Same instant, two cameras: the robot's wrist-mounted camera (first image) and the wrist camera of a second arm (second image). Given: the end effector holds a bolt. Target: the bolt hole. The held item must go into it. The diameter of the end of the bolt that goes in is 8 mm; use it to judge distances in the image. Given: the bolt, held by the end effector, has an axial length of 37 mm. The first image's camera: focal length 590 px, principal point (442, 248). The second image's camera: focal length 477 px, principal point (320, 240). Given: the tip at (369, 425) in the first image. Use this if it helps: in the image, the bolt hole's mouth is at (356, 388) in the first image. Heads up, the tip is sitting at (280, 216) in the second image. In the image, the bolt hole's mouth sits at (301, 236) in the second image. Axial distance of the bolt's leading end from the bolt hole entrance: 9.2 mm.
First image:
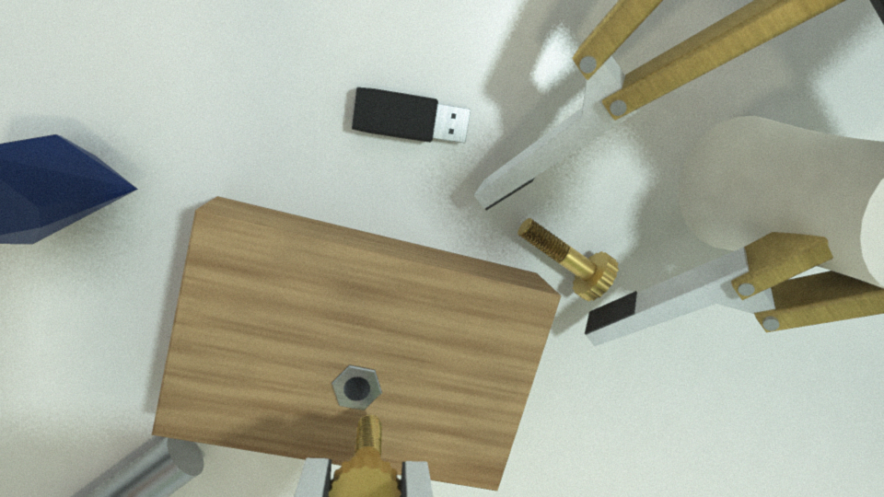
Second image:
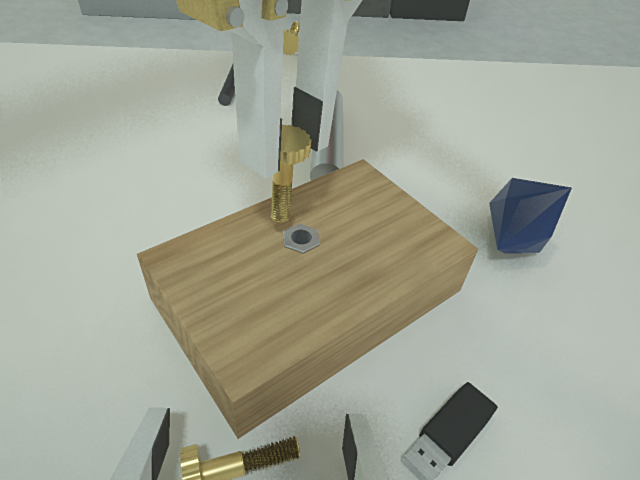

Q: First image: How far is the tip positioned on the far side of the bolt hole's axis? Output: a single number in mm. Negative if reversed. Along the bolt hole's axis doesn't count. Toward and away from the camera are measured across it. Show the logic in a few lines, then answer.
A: The first image: tip at (369, 425), bolt hole at (356, 388)
The second image: tip at (280, 216), bolt hole at (301, 236)
Let g be the gap along the axis, d the offset away from the first image's camera, and s the offset to the right in the first image
s ≈ 4.0 mm
In the first image it looks 11.5 mm out along the axis: 0.45 g + 0.89 d - 0.02 s = 11.5
In the second image it looks 7.9 mm out along the axis: 0.7 g + 0.44 d - 0.56 s = 7.9
Solving: g = 9.2 mm, d = 8.3 mm
Final answer: 8.3
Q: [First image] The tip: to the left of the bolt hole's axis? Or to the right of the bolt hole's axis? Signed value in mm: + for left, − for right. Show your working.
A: Tip at (369, 425), bolt hole at (356, 388)
Gap along the axis ≈ 9.2 mm
Pushed straight in, it lands at (369, 410)
Its miss has a component of 12.0 px right
Scale that way ≈ 2.99 px/mm
Offset = 12.0 / 2.99 = 4.0 mm
Final answer: -4.0
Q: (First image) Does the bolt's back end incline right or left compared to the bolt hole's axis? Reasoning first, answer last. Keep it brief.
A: Tip at (369, 425)
30 mm back along its center line: (365, 481)
If it were straight, that would be at (371, 481)
The difference has a component of 5.8 px left
At about 3.67 px/mm, that's 5.8 / 3.67 = 1.6 mm
Its back end leans asin(1.6 / 30) = 3° that way, so its tip points right
Final answer: Left
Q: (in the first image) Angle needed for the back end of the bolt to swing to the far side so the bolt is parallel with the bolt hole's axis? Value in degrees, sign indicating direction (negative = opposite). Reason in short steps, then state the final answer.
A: If it were straight, the bolt would be seen about 30° from end-on
It's seen about 30° from end-on
Its back end leans 30 - 30 = 0°
Final answer: 0
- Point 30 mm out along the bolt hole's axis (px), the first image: (356, 437)
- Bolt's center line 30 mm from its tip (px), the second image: (283, 155)
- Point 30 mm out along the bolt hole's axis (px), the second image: (304, 181)
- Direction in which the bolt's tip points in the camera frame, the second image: [-0.10, 0.73, 0.68]
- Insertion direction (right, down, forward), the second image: [-0.06, 0.70, 0.71]
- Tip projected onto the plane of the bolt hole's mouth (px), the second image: (280, 232)
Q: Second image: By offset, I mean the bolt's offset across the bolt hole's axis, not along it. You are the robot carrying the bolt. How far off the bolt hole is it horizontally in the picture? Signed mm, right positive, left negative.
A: -9.0 mm
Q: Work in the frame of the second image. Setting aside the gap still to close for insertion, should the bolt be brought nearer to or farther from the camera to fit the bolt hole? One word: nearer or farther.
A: nearer
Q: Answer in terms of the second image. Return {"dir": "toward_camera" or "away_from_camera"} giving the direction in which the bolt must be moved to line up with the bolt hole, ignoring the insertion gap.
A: {"dir": "toward_camera"}
